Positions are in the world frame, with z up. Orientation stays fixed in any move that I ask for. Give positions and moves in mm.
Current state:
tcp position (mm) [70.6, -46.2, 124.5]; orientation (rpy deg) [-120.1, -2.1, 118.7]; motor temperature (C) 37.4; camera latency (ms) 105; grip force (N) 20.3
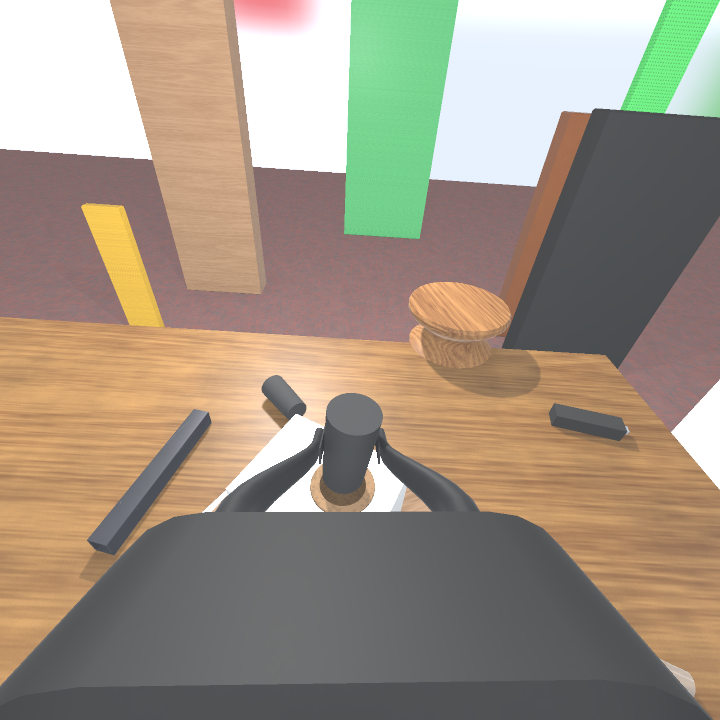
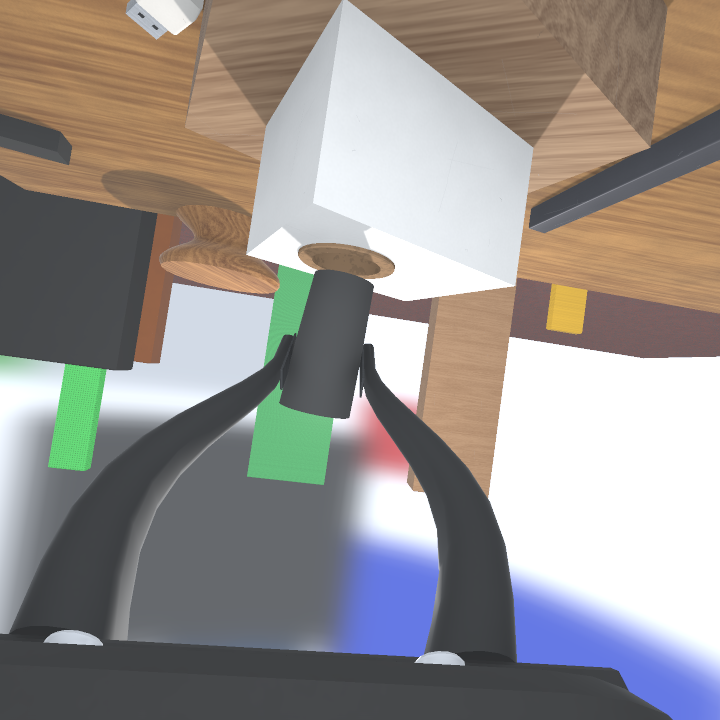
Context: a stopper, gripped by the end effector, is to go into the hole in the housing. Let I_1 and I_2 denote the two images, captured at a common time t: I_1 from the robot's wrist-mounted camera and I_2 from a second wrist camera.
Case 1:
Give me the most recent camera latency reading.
105 ms

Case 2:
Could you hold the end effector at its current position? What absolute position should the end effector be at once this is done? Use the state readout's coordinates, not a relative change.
[70.6, -46.2, 124.5]
